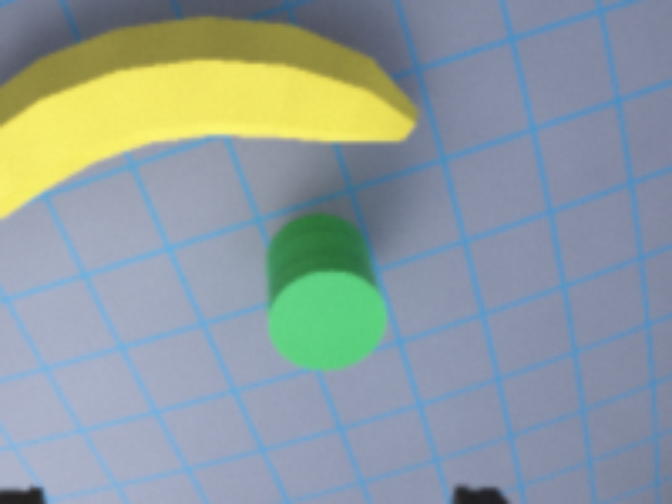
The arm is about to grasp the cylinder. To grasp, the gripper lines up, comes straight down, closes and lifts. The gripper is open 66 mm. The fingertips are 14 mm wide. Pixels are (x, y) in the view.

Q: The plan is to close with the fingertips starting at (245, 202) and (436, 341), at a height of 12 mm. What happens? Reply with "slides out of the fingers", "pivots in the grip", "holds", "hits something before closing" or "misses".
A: holds
